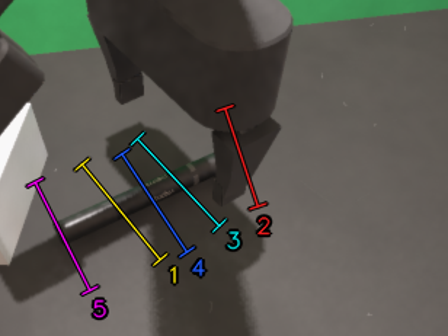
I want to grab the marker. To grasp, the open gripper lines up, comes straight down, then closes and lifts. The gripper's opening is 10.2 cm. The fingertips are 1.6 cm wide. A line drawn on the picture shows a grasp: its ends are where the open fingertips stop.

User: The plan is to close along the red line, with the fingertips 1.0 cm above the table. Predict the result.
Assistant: It slips out as the fingers close.
